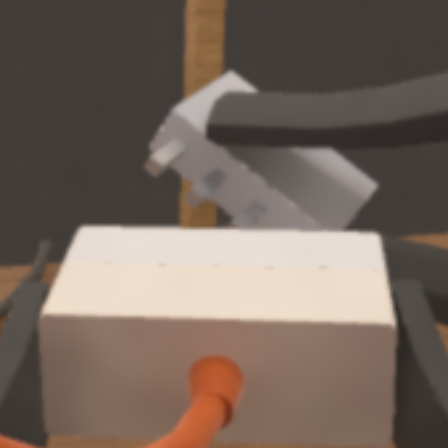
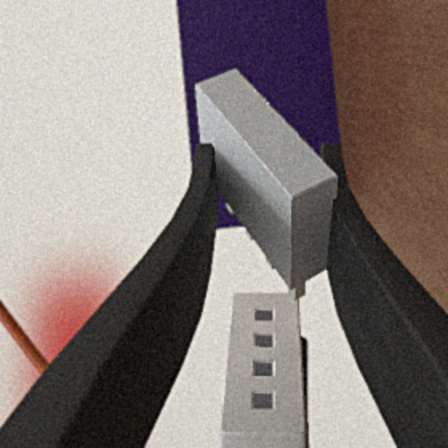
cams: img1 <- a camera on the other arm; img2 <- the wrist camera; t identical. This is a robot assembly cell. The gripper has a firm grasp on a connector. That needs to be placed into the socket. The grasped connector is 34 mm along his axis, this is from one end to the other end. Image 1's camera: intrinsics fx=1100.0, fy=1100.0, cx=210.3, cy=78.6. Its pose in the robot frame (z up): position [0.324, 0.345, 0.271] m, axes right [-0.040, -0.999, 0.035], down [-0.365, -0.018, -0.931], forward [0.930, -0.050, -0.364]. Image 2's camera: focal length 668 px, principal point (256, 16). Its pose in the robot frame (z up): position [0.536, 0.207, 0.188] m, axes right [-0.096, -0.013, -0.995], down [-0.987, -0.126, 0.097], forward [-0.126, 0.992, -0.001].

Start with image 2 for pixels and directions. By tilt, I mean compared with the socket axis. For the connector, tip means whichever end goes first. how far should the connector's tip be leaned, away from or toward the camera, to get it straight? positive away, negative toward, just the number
-20.3°
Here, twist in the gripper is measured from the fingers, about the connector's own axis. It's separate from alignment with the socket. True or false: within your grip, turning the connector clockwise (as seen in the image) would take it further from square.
False
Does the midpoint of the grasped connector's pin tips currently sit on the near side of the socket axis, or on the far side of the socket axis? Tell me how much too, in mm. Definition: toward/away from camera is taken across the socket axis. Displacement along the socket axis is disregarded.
far side, 3.5 mm
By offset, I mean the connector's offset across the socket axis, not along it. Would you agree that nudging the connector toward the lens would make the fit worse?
No
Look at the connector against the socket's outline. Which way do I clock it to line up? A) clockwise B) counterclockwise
A
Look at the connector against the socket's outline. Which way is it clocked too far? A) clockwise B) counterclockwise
B
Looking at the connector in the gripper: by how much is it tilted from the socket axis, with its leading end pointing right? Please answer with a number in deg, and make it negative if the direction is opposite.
+0.6
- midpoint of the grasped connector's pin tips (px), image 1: (213, 215)
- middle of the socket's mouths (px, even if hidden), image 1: (227, 282)
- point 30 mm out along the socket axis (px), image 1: (238, 195)
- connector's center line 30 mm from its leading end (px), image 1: (283, 152)
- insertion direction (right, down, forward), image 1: [-0.07, 0.28, -0.96]
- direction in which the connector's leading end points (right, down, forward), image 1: [-0.41, 0.26, -0.87]
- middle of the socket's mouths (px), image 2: (264, 352)
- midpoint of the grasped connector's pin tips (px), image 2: (263, 248)
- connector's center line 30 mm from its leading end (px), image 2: (260, 141)
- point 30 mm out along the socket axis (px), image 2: (262, 222)
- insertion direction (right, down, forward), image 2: [0.01, 0.97, 0.24]
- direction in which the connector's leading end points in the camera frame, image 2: [0.02, 0.83, 0.56]
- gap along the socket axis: 22.1 mm
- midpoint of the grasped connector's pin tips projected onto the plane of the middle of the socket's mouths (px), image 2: (264, 340)
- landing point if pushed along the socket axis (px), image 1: (201, 282)
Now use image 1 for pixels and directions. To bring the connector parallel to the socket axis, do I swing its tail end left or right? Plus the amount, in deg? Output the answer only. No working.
left, 20.0°
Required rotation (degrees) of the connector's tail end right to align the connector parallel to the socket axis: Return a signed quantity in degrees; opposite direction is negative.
-20.0
